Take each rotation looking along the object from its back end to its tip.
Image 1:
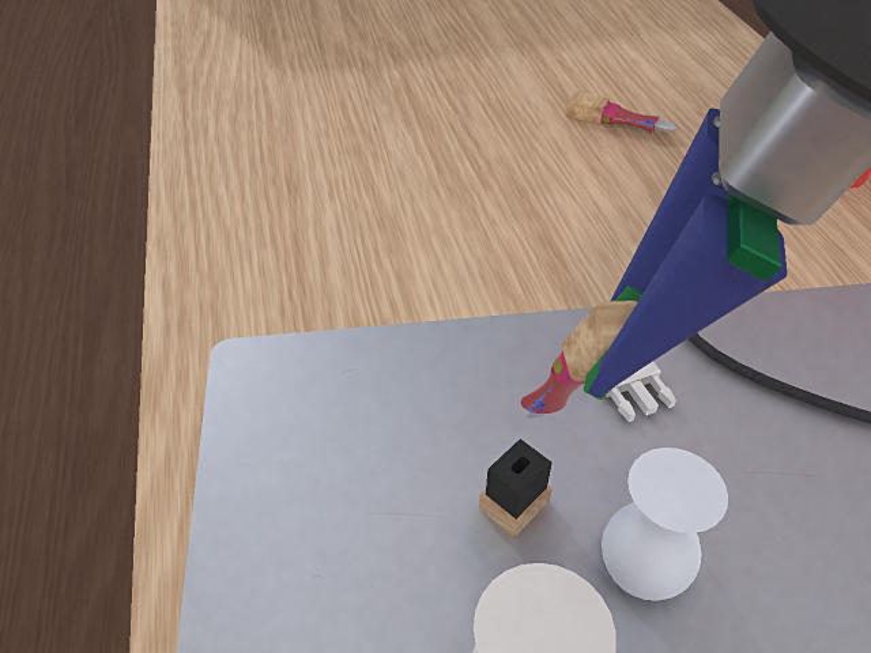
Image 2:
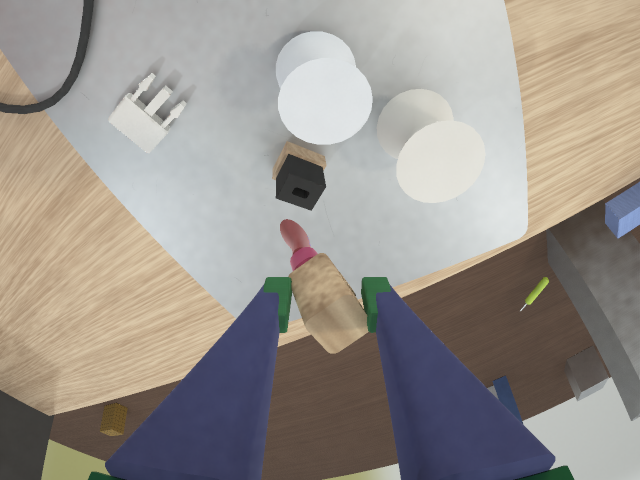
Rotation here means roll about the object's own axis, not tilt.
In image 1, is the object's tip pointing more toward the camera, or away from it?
Away
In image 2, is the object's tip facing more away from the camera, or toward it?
Away
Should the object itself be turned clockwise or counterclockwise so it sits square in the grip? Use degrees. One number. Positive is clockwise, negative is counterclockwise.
32.6
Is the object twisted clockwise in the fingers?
No
